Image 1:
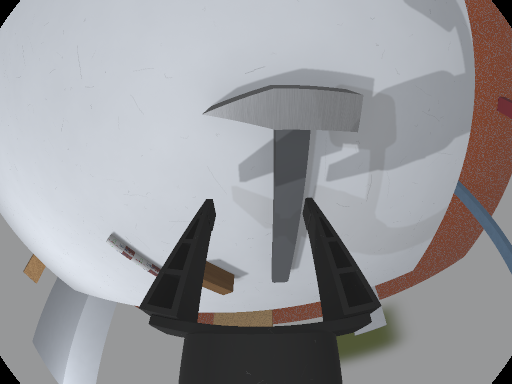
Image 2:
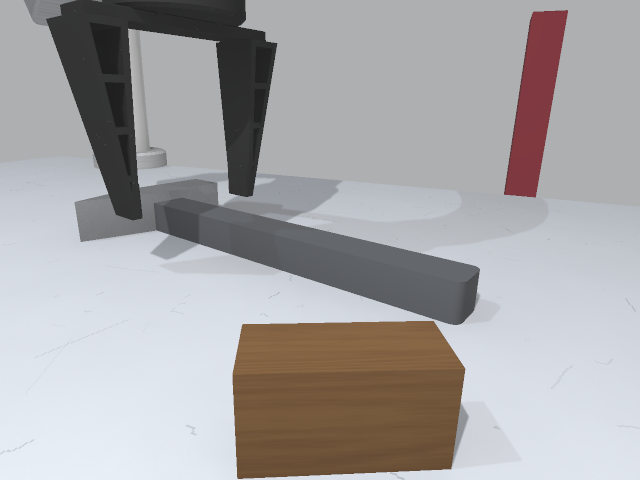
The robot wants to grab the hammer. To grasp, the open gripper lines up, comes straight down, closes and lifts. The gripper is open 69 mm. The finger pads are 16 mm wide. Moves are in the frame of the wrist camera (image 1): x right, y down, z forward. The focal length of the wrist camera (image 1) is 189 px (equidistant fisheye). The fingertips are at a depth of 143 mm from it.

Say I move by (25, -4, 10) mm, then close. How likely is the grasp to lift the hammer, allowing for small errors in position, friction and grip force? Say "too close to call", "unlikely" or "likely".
too close to call

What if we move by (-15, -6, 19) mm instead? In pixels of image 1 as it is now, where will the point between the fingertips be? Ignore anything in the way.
(241, 198)

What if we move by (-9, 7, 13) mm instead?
(247, 214)
